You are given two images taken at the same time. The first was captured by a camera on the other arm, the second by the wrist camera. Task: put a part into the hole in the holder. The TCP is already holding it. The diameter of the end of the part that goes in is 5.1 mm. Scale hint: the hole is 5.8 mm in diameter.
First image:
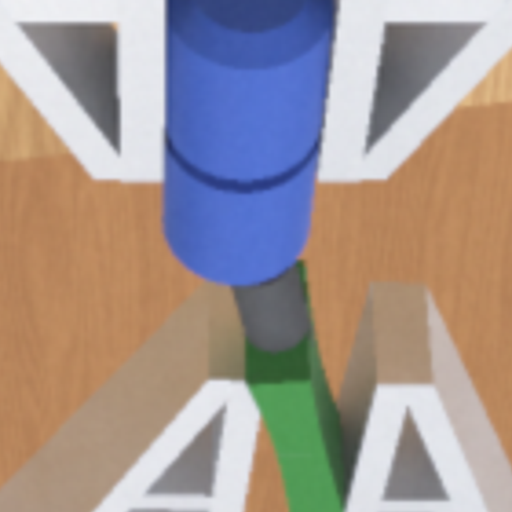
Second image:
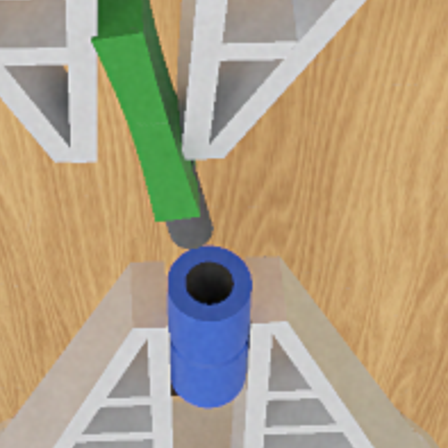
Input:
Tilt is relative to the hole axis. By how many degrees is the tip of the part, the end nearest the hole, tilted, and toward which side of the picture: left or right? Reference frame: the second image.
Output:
9° to the right

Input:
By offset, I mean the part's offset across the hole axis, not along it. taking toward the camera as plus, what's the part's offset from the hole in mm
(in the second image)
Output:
-2.0 mm

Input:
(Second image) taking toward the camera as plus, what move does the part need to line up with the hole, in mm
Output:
+2.0 mm

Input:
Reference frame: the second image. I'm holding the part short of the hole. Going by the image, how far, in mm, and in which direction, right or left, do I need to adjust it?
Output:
2.1 mm, right

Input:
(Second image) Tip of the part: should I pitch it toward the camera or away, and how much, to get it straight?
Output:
Away, 2°

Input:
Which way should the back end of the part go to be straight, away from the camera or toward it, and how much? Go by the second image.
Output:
Toward the camera, 2 degrees.
